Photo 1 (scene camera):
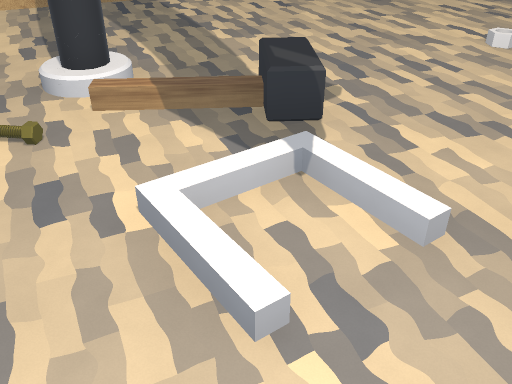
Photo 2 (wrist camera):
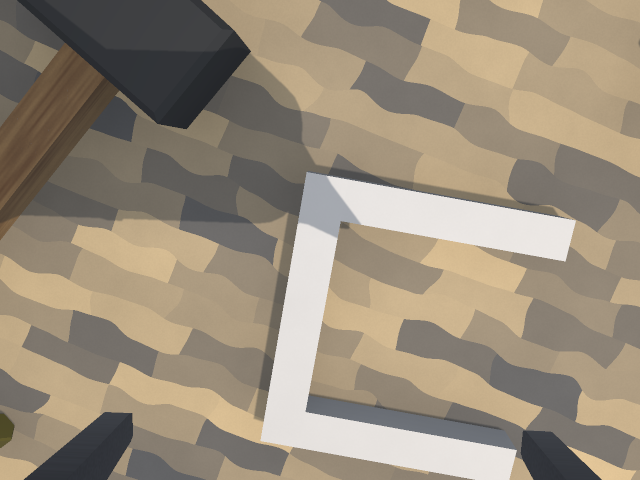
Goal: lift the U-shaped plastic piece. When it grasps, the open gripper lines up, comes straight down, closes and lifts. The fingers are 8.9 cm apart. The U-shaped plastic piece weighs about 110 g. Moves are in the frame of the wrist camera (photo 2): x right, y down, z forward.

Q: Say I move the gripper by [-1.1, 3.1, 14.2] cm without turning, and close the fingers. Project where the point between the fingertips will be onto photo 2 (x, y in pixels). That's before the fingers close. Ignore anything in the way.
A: [300, 391]

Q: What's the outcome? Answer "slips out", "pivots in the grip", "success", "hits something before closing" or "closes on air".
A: success
